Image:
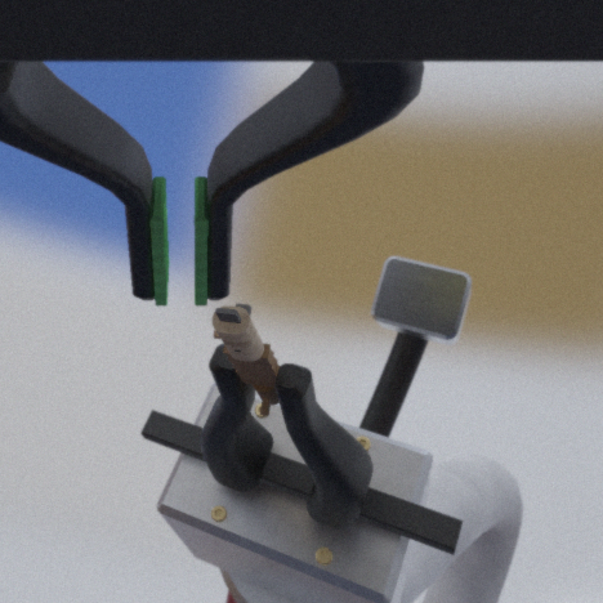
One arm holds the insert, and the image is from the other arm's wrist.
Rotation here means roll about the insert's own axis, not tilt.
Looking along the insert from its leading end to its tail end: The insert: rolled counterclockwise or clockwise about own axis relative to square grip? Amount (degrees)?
10 degrees counterclockwise
